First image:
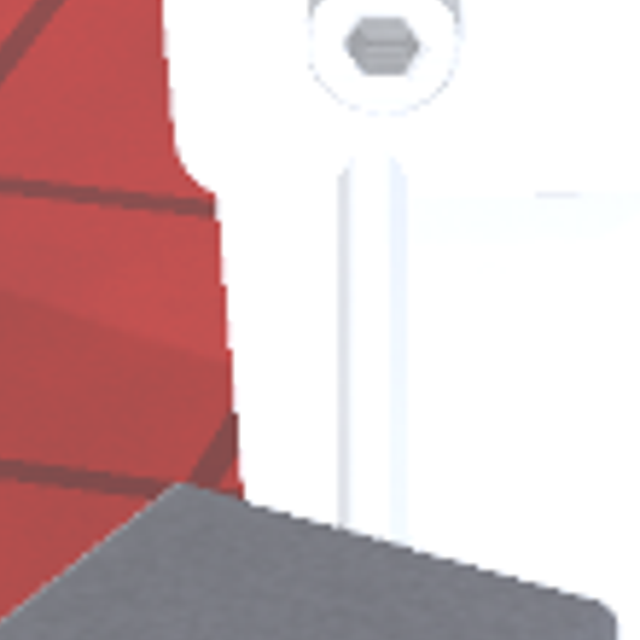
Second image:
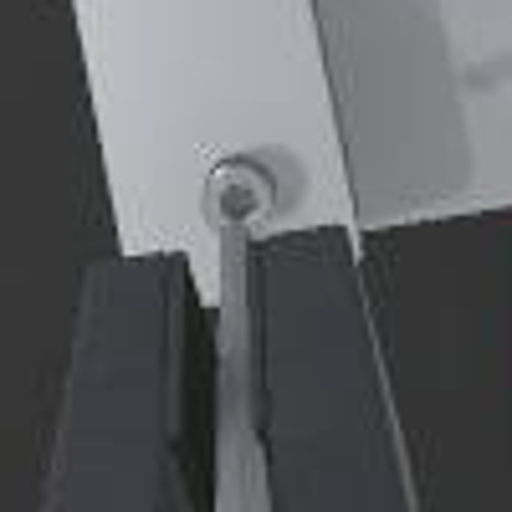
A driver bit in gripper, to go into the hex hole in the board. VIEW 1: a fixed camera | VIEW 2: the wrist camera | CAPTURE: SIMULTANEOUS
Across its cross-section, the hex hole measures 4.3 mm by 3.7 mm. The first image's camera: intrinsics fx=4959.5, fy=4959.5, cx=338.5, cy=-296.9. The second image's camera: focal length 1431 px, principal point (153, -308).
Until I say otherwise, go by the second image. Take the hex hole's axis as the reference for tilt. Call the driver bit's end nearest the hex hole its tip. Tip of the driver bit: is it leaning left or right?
Left.
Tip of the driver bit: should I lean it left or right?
Right.
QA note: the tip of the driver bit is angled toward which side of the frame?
Left
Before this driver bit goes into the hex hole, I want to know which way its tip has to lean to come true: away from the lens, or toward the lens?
Toward the lens
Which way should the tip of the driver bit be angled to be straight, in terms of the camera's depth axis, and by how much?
Toward the camera, 4°
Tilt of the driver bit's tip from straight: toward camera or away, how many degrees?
Away, 4°
